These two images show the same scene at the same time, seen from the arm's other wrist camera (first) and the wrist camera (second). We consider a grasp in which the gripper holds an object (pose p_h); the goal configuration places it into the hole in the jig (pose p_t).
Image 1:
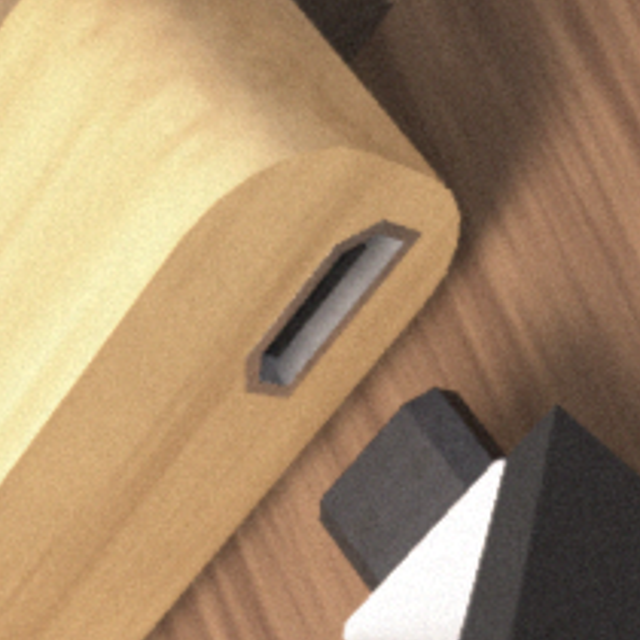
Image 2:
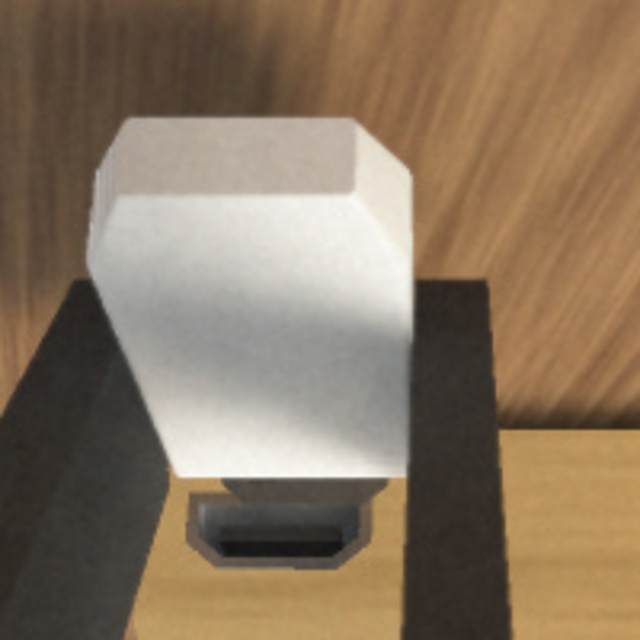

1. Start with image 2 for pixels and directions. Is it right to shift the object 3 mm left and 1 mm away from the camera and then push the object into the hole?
Yes. It's already straight, so go ahead.
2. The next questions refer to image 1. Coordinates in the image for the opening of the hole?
[322, 310]
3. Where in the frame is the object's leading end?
[378, 453]
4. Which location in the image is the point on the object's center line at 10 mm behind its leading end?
[454, 556]
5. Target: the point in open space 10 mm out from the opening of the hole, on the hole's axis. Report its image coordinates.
[399, 408]
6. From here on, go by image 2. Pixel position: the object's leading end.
[305, 481]
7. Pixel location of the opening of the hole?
[278, 530]
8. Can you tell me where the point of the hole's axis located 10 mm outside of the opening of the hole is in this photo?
[266, 486]
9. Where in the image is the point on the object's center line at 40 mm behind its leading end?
[250, 218]
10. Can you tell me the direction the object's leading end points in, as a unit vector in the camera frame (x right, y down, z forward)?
[0.02, 0.40, 0.92]
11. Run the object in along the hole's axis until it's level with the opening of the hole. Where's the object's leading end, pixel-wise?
[316, 531]
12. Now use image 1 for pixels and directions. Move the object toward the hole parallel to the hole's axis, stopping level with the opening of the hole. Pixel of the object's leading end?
[294, 344]
